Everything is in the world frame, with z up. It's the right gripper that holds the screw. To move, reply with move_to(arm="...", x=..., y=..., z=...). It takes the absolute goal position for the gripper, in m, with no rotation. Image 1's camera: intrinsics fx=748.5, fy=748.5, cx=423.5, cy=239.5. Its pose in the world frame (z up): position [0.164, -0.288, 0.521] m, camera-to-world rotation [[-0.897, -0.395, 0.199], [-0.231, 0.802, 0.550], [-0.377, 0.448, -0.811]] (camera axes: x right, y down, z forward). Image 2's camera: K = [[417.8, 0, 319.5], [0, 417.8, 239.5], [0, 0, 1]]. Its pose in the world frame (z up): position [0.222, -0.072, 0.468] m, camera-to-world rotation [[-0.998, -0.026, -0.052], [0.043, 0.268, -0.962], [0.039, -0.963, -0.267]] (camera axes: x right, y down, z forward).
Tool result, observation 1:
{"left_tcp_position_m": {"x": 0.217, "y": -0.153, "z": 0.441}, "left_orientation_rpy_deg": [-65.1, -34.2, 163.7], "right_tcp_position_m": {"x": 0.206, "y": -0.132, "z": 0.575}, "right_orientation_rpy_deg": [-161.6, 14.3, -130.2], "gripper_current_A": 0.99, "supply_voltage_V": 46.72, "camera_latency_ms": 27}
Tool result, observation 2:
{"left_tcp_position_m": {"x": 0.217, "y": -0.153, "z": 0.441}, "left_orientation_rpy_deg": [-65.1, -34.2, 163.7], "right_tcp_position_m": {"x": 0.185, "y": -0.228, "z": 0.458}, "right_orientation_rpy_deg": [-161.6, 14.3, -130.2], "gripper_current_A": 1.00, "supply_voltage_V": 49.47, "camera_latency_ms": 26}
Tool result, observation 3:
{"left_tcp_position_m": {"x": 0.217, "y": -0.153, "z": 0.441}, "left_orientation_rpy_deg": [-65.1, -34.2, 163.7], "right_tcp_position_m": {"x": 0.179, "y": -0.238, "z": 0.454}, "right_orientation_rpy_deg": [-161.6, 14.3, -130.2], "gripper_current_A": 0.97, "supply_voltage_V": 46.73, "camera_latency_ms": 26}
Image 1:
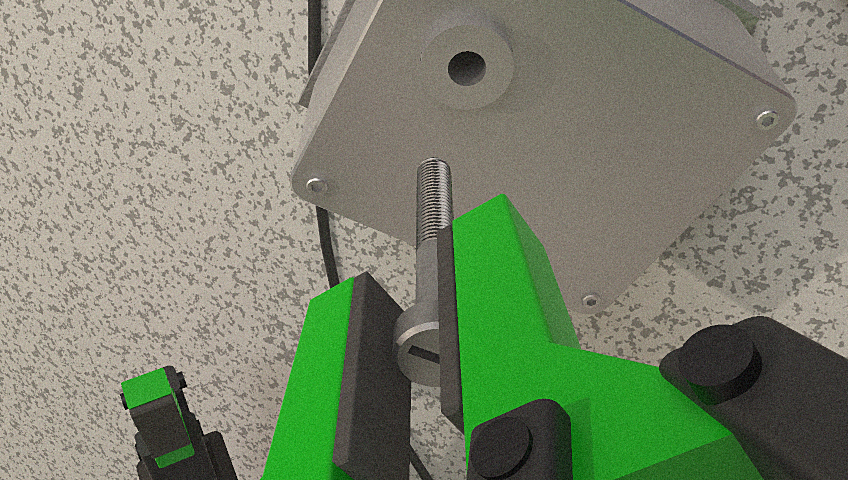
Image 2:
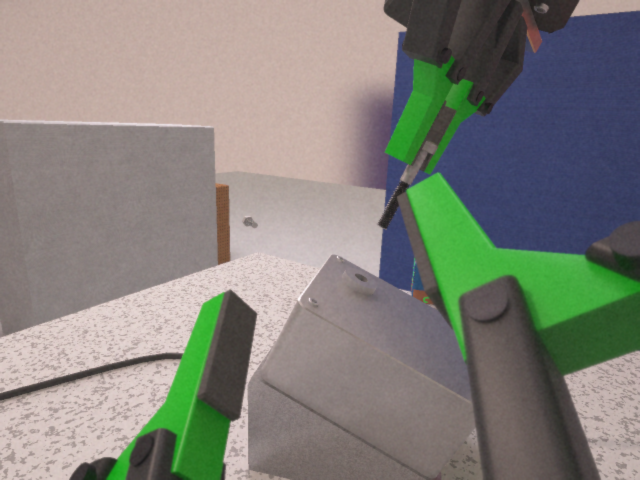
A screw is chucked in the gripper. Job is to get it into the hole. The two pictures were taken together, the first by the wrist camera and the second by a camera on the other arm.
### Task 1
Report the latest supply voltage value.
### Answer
46.73 V
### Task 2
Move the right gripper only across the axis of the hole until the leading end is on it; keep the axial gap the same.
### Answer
move_to(arm="right", x=0.175, y=-0.242, z=0.453)
